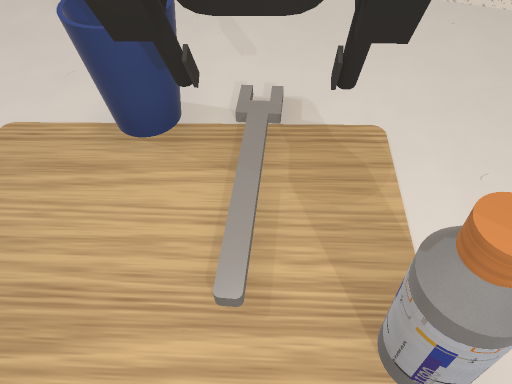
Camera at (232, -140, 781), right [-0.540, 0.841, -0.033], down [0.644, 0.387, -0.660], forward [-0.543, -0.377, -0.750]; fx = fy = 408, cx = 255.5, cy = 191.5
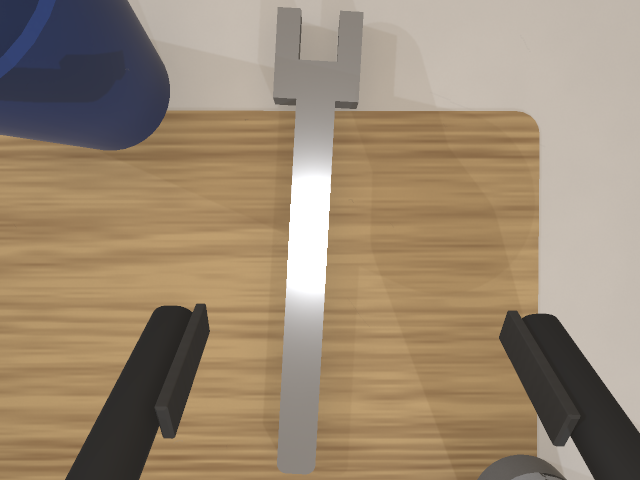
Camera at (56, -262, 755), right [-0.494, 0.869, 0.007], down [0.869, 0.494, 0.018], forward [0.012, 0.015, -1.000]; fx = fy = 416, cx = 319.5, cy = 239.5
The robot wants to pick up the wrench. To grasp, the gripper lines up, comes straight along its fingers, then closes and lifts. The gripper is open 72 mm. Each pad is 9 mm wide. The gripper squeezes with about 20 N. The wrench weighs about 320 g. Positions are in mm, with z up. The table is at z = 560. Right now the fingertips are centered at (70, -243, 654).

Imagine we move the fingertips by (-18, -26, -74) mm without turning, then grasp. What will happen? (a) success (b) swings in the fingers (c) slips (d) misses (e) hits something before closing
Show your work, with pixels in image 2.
Open fingertips: (220, 213) and (391, 217)
Their height above the table: 20 mm
Way in: clear.
Between the pads: nothing. They close 9 mm short of it.
Answer: d

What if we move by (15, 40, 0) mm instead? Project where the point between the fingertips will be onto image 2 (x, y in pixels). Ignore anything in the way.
(466, 453)

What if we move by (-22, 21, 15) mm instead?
(501, 295)

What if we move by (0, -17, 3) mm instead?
(294, 288)
